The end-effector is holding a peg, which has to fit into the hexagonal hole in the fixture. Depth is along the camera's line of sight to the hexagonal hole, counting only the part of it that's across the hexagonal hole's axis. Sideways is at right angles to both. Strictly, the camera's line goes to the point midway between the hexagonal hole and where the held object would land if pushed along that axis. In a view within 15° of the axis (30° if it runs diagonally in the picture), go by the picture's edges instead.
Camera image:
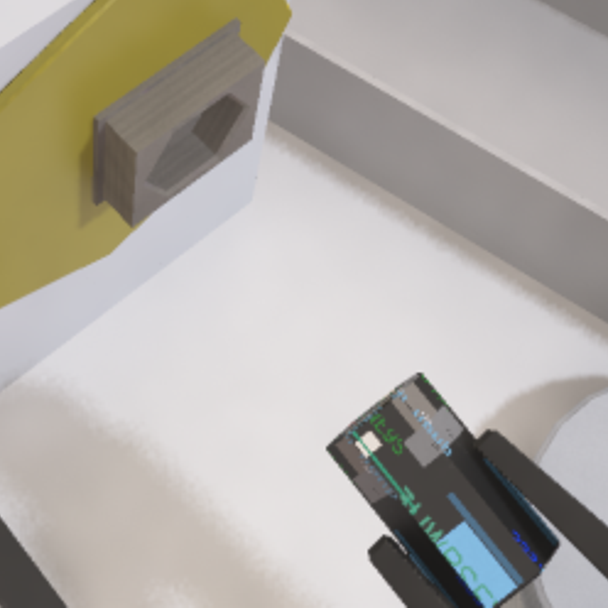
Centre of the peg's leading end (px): x=372, y=409
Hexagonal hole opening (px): x=197, y=146
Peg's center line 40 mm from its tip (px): x=495, y=562
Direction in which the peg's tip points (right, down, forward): [-0.61, -0.75, 0.25]
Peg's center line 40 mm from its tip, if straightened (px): x=511, y=552

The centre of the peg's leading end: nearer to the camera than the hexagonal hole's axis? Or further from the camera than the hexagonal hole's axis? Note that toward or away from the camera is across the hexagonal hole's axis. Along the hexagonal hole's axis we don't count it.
Further

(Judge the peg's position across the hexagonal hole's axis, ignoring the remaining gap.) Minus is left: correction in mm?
13.7 mm

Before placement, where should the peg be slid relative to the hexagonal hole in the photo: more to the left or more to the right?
It should be slid more to the right.

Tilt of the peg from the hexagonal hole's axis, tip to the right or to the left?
Right

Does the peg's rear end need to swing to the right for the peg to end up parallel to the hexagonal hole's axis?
Yes

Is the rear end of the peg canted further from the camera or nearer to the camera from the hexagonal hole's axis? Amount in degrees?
Further, 12°

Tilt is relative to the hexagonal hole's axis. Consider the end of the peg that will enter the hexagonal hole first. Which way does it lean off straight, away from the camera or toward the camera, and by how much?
Toward the camera, 12°
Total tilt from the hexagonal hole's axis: 14°
